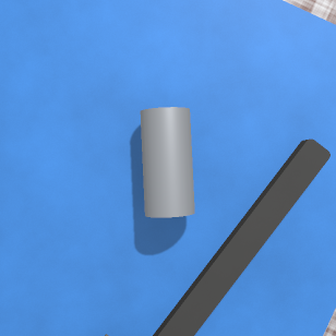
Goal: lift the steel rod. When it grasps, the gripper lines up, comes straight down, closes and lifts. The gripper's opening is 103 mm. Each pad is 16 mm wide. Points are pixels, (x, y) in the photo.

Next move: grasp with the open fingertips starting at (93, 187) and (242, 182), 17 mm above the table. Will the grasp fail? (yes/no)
no
